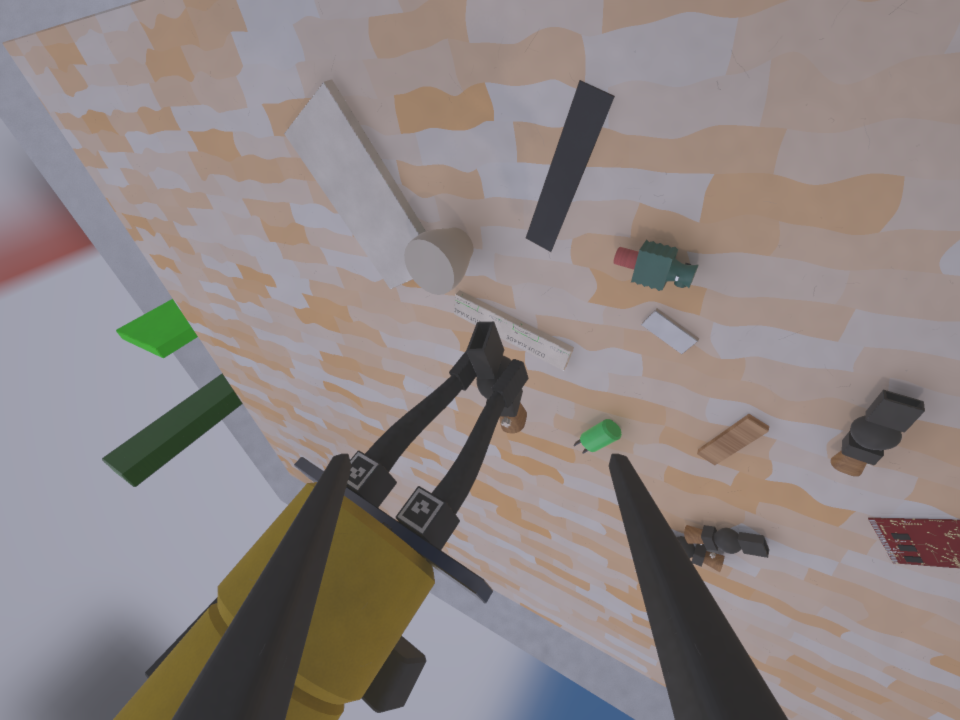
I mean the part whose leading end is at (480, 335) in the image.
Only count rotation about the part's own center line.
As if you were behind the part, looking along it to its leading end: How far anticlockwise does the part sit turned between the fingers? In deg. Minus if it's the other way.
-20
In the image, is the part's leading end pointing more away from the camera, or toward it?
Toward
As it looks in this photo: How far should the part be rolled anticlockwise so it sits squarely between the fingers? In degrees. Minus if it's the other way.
-20
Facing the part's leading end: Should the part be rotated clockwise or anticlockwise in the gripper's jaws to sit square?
Clockwise
